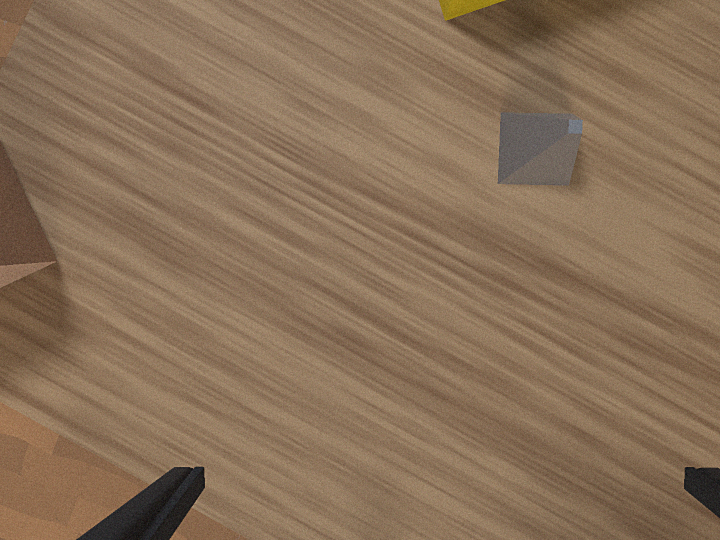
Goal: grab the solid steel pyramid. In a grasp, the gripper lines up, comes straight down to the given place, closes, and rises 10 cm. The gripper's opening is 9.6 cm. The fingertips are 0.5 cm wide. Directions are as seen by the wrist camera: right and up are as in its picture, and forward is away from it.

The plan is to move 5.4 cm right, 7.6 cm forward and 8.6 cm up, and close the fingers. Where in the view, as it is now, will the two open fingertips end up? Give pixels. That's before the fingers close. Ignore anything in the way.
(423, 147) and (700, 142)

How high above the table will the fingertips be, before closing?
2.9 cm

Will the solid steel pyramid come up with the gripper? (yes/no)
yes
